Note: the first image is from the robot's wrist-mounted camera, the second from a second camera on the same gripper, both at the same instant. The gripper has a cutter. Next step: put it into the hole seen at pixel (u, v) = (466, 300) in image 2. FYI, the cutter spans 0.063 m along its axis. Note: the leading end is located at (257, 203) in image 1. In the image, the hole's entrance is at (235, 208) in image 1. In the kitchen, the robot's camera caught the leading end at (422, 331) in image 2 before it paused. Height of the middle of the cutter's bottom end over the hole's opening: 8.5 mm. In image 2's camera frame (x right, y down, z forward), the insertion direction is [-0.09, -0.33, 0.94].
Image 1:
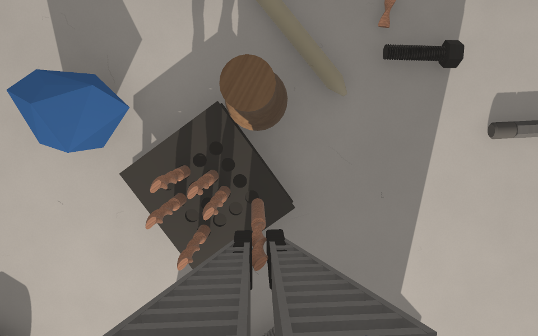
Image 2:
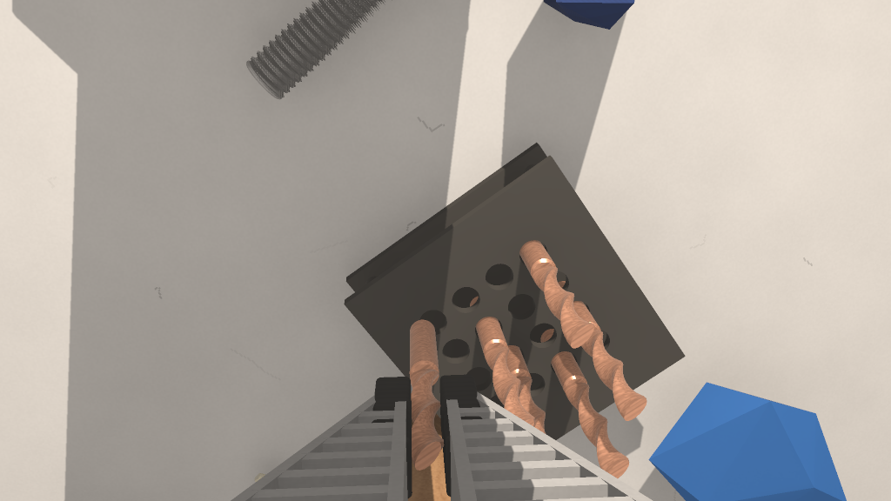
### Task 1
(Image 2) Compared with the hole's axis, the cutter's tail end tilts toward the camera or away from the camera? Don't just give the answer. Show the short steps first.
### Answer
If it were straight, the cutter would be seen about 26° from end-on
It's seen about 19° from end-on
Its tail end leans 26 - 19 = 7° toward the camera, so its leading end points away from the camera
Answer: Toward
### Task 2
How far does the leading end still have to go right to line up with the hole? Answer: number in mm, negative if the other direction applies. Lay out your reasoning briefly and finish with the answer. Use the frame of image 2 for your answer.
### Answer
Leading end at (422, 331), hole at (466, 300)
Gap along the axis ≈ 8.5 mm
Pushed straight in, it lands at (420, 316)
Its miss has a component of 48.3 px left
Scale that way ≈ 3.93 px/mm
Offset = 48.3 / 3.93 = 12.3 mm
Answer: +12.3
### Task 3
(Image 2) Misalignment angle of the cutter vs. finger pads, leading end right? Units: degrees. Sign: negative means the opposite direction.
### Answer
0
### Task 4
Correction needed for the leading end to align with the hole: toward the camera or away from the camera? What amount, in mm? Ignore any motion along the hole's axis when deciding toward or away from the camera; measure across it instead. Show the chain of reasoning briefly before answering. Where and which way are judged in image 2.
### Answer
Image 2: leading end at (422, 331), hole at (466, 300)
Image 1: leading end at (257, 203), hole at (235, 208)
Let g be the gap along the axis, d the offset away from image 2's camera, and s the offset to the right in image 2
s ≈ -12.3 mm
In image 2 it looks 4.2 mm out along the axis: 0.41 g + 0.91 d + 0.07 s = 4.2
In image 1 it looks -6.3 mm out along the axis: 0.23 g - 0.79 d + 0.56 s = -6.3
Solving: g = 8.5 mm, d = 1.7 mm
Answer: Toward, 1.7 mm
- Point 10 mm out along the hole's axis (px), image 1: (233, 213)
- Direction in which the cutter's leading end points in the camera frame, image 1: [-0.04, -0.22, 0.97]
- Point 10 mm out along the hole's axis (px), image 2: (470, 316)
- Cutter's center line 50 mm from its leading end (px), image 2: (426, 420)
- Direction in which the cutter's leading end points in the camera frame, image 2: [-0.04, -0.22, 0.97]
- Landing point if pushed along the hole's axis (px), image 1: (258, 200)
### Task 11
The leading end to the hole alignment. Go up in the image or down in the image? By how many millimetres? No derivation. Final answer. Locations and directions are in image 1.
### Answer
Down, 4.3 mm
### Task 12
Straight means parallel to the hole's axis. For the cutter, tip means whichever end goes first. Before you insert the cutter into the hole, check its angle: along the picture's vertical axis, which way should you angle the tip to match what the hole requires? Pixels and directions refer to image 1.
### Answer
Down
